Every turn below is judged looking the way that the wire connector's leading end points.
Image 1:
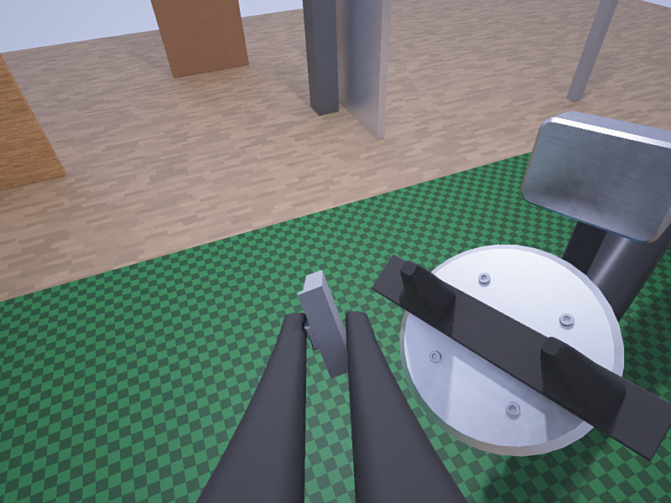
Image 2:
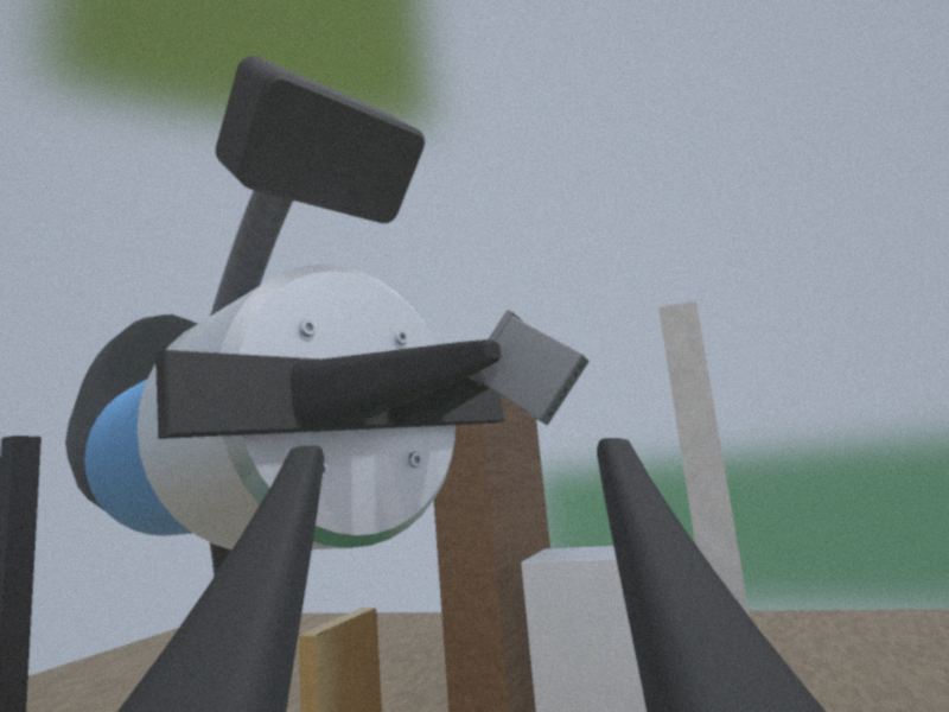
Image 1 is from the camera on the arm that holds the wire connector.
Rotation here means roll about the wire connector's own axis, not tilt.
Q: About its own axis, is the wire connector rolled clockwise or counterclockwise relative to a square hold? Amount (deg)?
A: Counterclockwise, 19°
